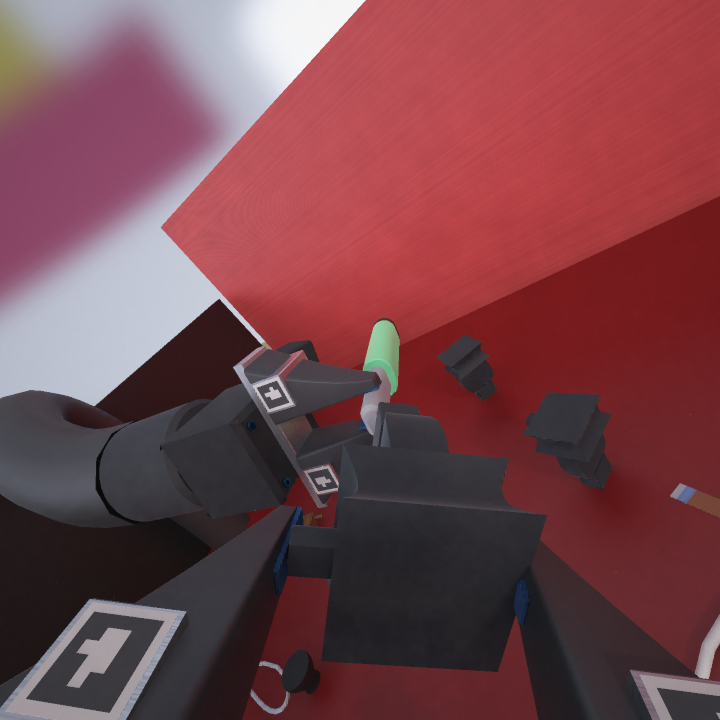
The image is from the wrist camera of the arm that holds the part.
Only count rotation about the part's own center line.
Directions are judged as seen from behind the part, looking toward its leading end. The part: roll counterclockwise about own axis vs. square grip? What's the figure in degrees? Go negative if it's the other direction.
-6
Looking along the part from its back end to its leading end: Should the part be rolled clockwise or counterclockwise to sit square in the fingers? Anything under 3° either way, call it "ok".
Counterclockwise
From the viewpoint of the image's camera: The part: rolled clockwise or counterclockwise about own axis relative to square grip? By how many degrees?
Clockwise, 6°
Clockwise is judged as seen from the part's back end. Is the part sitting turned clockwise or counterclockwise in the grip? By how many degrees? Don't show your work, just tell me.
Clockwise, 6°
